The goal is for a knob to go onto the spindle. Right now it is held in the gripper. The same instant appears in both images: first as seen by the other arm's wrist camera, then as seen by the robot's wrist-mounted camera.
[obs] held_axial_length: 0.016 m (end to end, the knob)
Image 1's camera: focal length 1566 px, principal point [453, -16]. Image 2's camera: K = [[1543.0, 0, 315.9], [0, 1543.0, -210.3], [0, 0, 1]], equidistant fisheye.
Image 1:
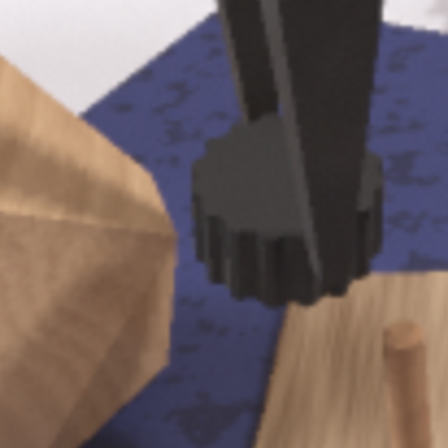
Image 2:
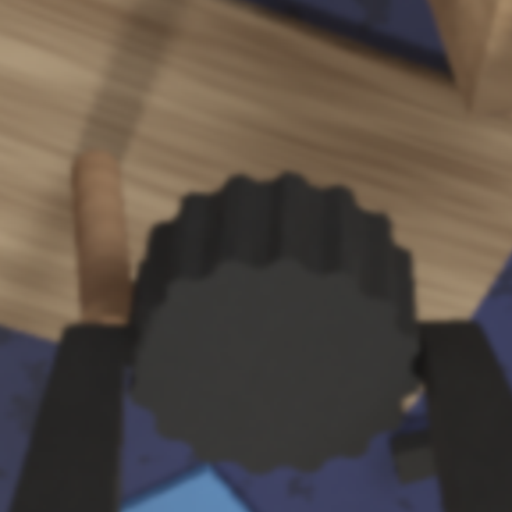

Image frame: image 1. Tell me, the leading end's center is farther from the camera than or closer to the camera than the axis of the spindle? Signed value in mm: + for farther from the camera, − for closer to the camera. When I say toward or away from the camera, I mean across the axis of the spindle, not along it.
14.9
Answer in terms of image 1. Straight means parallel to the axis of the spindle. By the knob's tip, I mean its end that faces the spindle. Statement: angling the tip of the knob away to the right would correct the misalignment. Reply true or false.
true
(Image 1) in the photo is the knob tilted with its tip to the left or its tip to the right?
left
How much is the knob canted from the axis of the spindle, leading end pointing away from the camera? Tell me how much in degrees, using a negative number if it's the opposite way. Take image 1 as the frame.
9
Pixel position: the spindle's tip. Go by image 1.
[402, 327]
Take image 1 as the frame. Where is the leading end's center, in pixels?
[289, 241]
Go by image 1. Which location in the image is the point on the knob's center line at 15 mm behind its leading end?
[287, 175]
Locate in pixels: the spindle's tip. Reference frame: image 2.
[109, 329]
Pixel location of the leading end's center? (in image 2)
[276, 283]
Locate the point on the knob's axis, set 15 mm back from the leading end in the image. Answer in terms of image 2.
[271, 370]
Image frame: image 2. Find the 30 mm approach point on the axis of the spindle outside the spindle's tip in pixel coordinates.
[126, 500]
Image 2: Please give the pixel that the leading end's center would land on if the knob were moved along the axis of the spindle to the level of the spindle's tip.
[264, 236]
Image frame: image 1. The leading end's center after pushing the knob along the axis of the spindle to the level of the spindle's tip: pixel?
[294, 286]
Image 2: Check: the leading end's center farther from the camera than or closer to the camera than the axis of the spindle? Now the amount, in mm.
closer, 10.6 mm
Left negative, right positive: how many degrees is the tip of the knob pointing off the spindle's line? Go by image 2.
10°
